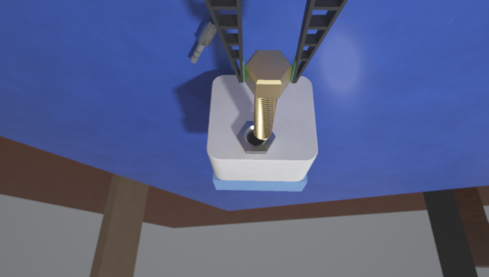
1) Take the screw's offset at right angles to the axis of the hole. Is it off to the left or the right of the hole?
right
